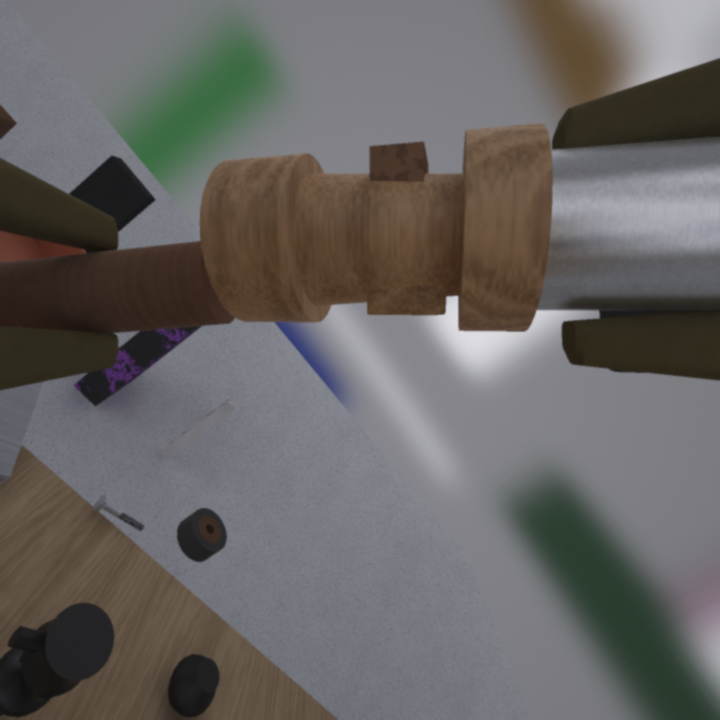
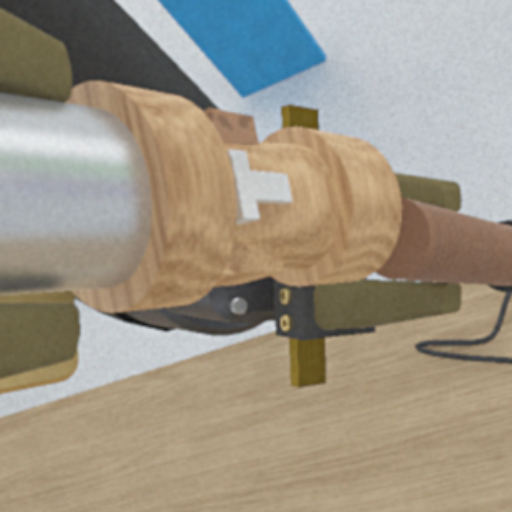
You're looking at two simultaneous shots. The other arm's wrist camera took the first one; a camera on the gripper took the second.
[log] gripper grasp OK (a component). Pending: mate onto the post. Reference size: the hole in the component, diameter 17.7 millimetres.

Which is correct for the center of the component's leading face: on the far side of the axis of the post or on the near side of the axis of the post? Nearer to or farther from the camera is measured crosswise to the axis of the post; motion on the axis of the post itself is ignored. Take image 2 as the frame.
far side
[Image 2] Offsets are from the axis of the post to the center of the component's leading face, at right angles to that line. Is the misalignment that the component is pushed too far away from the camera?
Yes
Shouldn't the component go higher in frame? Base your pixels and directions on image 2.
No
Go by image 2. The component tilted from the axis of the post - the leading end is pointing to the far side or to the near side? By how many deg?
near side, 4 degrees
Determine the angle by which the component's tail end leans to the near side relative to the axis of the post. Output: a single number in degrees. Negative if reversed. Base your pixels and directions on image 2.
-4
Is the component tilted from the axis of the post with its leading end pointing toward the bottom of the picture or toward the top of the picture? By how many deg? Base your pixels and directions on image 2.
up, 6 degrees
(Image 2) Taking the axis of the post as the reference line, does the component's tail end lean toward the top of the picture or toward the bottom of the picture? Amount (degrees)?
down, 6 degrees
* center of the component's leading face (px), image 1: (244, 245)
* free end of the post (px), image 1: (222, 282)
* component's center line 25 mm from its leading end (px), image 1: (373, 240)
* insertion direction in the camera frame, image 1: [-0.99, 0.07, 0.12]
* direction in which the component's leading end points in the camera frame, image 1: [-0.98, -0.03, 0.21]
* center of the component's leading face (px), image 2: (345, 210)
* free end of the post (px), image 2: (394, 238)
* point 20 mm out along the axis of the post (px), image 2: (335, 229)
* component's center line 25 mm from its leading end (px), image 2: (247, 206)
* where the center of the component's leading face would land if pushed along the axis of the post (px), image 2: (368, 214)
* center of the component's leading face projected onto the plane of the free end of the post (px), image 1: (204, 249)
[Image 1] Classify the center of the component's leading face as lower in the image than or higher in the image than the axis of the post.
higher
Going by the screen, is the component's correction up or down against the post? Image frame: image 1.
The correction is down on the screen.
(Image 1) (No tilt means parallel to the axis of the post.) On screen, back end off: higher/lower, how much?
Lower, 4°
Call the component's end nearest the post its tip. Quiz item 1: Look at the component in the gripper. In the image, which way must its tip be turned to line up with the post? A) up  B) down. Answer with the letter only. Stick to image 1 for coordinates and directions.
B
